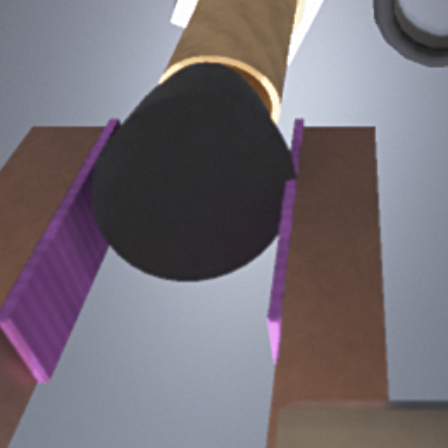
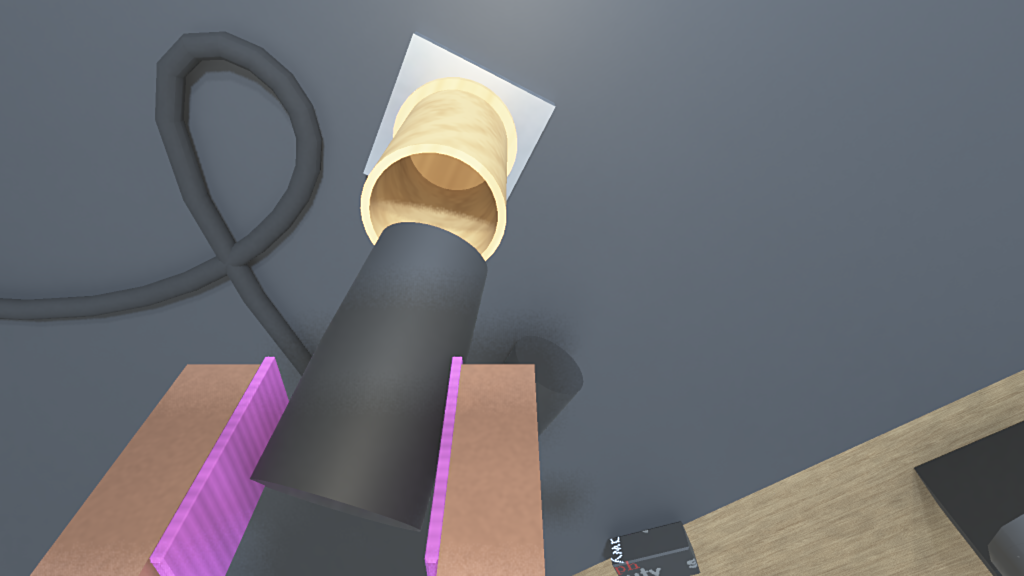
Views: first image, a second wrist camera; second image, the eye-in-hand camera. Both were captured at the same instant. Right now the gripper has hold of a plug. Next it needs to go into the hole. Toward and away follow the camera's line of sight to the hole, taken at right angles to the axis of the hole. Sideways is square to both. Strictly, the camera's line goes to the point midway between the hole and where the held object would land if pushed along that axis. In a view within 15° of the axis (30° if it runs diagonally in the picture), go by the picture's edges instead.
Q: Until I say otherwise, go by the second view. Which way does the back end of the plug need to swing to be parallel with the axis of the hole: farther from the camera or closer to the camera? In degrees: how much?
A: Closer, 31 degrees
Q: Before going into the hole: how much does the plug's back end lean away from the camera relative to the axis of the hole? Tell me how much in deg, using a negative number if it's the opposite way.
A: 31
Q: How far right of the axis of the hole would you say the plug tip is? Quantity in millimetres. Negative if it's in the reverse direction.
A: 2
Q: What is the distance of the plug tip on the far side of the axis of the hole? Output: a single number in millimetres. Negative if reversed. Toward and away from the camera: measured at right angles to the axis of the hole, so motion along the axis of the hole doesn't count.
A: 4
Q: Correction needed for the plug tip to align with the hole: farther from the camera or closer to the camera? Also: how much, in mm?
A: Closer, 4 mm
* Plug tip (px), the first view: (205, 110)
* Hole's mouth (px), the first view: (218, 104)
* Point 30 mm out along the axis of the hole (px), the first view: (174, 250)
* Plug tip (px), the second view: (433, 257)
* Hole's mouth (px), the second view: (433, 215)
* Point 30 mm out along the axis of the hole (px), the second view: (399, 329)
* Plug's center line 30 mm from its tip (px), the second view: (356, 455)
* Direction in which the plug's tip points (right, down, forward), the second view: [0.25, -0.84, 0.48]
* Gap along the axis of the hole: 6 mm
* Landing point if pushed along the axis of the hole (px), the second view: (438, 239)
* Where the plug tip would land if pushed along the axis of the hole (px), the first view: (213, 87)
